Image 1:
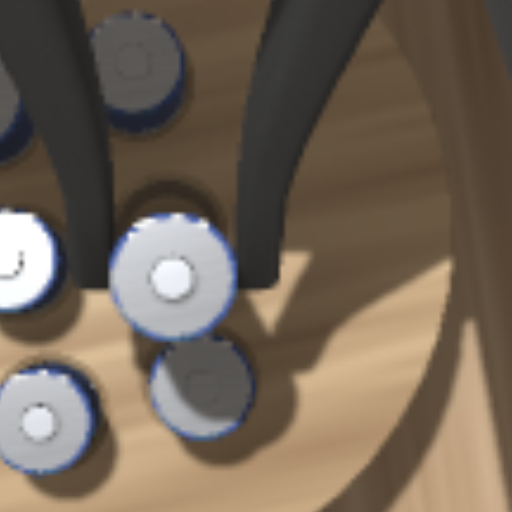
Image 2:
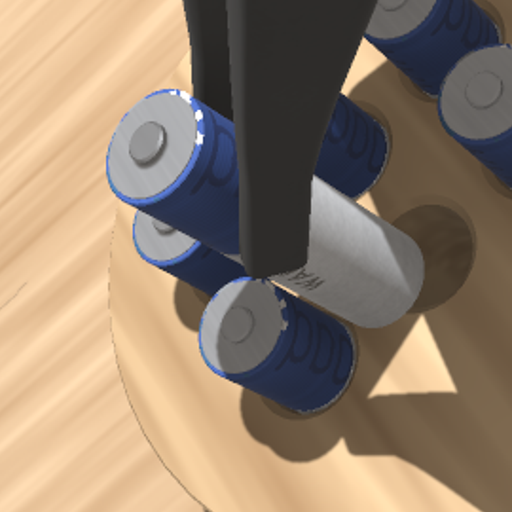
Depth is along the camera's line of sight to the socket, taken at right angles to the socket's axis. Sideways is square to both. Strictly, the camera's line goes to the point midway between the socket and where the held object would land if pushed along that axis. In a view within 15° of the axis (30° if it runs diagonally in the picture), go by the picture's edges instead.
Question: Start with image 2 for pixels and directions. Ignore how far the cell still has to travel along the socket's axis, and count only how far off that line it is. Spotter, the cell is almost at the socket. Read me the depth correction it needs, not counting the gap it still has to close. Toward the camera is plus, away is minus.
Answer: +1.2 mm
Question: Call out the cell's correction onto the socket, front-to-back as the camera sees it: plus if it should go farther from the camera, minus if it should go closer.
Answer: -1.2 mm
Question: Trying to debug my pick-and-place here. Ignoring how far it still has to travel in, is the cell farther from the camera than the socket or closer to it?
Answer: Farther
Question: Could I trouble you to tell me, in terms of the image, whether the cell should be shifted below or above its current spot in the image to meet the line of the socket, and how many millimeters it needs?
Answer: Above, 6.0 mm
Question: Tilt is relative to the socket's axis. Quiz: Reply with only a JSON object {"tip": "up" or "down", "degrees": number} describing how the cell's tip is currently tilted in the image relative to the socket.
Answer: {"tip": "up", "degrees": 1.6}
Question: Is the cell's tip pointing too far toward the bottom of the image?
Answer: No
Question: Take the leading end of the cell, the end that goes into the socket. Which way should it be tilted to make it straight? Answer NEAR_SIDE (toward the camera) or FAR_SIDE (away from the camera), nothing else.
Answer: FAR_SIDE
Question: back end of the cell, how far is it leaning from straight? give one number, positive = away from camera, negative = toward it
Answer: +1.9°
